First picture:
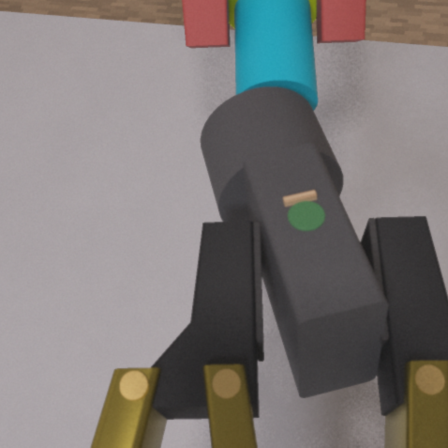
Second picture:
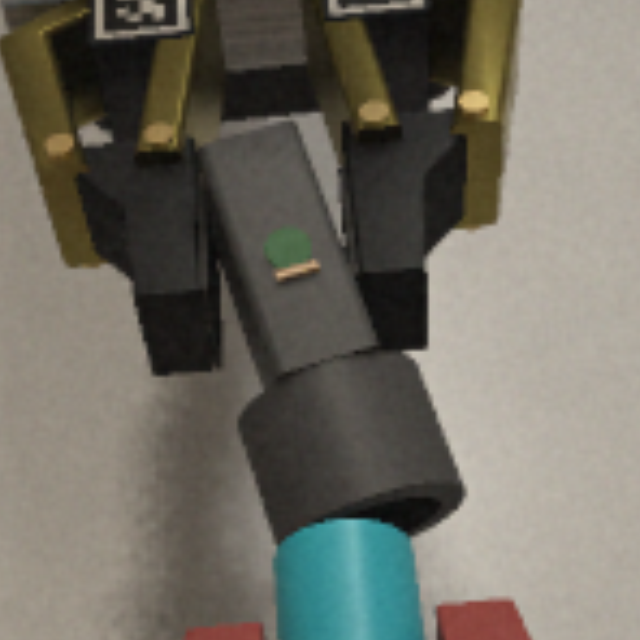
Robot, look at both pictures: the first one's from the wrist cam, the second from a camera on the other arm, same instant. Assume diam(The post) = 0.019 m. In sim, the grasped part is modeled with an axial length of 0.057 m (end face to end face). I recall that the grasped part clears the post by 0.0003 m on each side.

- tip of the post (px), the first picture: (276, 103)
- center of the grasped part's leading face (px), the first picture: (257, 132)
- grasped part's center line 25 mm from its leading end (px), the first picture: (288, 213)
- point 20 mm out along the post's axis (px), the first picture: (280, 181)
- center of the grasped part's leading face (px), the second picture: (373, 527)
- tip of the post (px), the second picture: (343, 558)
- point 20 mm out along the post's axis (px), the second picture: (331, 439)
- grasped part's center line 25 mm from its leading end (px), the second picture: (317, 369)
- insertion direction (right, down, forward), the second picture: [0.07, 0.81, -0.58]
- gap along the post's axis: 6 mm
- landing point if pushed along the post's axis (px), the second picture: (378, 564)
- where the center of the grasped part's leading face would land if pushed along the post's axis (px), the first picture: (257, 110)

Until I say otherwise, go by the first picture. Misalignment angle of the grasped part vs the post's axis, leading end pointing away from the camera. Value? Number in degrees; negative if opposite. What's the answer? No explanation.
+16

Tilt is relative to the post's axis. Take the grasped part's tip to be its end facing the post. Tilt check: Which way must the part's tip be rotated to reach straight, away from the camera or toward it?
The tip must be rotated 16° toward the camera.

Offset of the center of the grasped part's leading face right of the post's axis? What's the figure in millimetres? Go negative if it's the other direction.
-5

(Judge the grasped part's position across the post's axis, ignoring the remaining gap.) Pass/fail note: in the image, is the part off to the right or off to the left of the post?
Off to the left

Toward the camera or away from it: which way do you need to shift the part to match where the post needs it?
Toward

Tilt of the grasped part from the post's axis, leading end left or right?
left

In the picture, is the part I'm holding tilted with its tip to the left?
Yes

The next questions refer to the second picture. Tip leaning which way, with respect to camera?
Away from the camera.

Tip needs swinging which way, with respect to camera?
Toward the camera.
